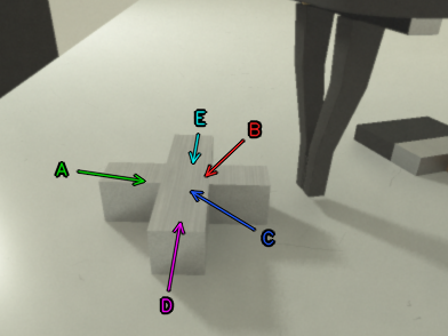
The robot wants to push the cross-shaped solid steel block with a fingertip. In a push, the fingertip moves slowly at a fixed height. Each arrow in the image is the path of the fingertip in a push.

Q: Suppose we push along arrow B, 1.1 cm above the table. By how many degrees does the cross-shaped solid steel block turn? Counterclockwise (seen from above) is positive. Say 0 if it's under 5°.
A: 10
